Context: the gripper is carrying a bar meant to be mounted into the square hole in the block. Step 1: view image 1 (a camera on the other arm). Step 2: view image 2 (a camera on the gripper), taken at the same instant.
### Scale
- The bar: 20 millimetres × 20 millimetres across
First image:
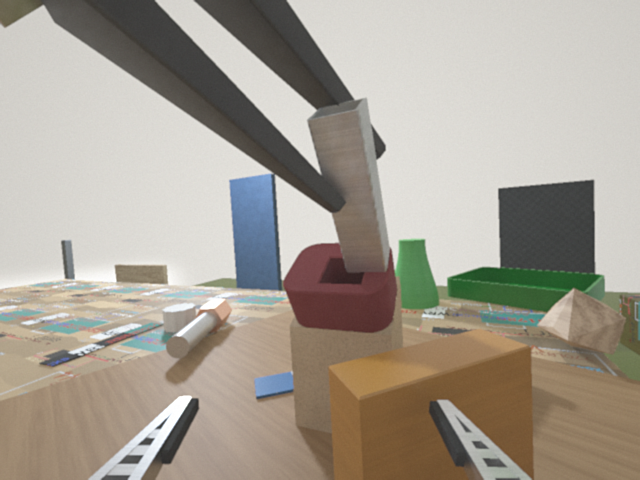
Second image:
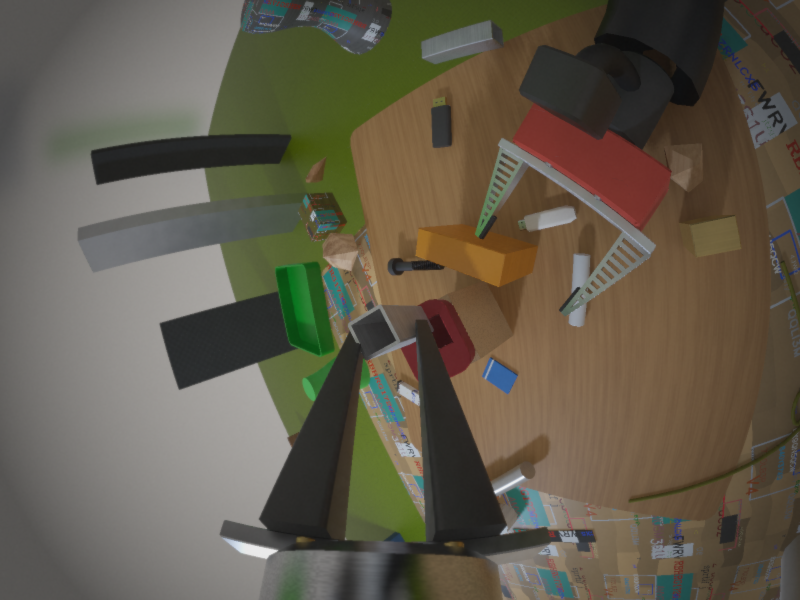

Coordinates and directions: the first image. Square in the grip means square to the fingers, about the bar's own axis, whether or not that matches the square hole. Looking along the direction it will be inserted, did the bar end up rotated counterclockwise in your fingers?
Yes
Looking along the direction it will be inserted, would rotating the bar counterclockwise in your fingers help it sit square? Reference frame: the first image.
No
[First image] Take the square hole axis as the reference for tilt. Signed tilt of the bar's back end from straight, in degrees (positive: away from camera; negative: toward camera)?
-2.4°
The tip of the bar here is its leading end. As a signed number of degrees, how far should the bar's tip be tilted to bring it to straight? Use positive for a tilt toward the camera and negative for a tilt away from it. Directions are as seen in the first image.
+2.4°
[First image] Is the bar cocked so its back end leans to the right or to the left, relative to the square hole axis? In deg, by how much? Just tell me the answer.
0.9 degrees left
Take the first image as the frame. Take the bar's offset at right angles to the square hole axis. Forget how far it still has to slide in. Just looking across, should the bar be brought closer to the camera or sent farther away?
closer
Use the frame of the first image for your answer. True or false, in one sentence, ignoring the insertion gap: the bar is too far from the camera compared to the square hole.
True, it is too far from the camera.
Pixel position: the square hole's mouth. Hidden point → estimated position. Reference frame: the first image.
[344, 269]
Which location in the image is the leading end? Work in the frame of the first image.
[368, 259]
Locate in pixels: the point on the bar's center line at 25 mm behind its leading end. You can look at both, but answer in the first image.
[360, 217]
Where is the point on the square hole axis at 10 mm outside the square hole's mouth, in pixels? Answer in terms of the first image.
[340, 253]
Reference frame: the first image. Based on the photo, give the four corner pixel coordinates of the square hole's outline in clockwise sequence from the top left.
[330, 256], [368, 256], [360, 283], [318, 282]
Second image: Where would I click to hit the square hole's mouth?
[432, 334]
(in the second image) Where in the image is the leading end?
[415, 324]
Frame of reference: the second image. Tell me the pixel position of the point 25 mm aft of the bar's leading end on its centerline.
[404, 327]
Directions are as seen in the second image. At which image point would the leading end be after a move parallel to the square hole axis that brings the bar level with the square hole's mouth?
[415, 324]
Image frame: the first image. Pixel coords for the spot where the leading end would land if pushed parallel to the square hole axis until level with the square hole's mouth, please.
[368, 260]
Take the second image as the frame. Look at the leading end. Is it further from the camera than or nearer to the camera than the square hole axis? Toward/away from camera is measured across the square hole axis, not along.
further
